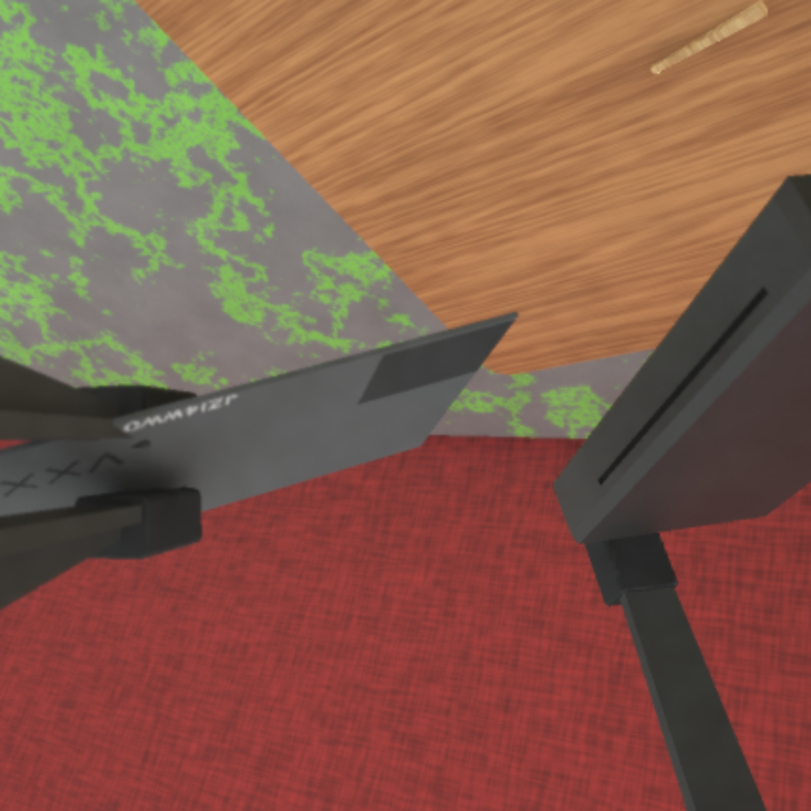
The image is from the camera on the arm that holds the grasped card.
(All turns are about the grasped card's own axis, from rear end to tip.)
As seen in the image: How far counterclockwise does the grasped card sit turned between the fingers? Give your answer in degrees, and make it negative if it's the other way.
22.4
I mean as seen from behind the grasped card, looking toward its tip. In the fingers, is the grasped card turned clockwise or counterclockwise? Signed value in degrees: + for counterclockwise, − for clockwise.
22.4
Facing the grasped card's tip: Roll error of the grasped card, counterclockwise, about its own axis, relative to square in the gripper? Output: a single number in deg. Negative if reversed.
-22.4
